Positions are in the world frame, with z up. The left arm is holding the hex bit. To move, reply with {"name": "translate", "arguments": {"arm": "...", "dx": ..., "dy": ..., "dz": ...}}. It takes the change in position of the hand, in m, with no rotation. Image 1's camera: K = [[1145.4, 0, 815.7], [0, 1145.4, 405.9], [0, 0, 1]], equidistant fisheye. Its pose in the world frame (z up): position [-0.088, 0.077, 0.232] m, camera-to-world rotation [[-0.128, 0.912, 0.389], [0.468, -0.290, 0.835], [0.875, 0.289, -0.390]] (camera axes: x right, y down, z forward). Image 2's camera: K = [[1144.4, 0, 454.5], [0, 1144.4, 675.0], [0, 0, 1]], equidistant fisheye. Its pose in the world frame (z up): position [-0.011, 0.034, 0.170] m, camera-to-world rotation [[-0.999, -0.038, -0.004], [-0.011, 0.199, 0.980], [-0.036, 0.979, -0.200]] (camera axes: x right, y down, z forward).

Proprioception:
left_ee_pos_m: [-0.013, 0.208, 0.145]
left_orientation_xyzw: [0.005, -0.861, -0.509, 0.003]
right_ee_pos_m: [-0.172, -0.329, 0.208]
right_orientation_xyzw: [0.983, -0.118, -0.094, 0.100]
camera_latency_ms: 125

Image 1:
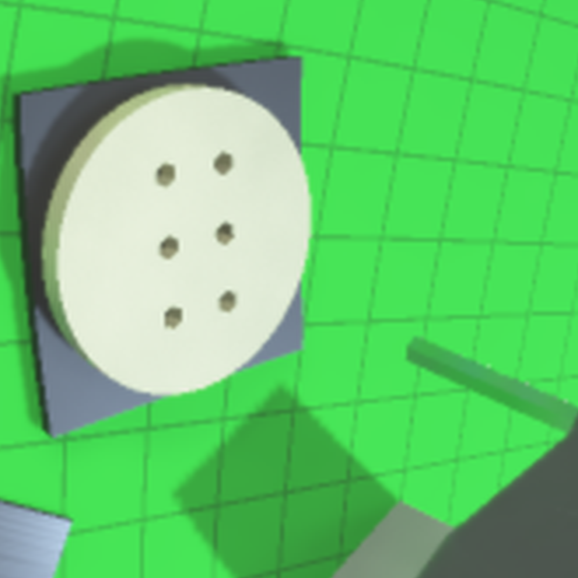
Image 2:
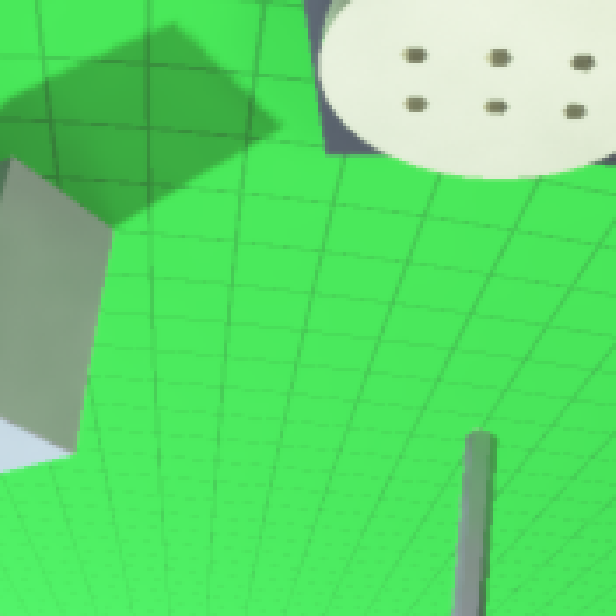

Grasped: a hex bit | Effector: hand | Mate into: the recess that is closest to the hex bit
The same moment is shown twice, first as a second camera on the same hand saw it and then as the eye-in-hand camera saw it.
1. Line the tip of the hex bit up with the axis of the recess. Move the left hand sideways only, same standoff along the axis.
{"name": "translate", "arguments": {"arm": "left", "dx": -0.001, "dy": 0.000, "dz": 0.000}}
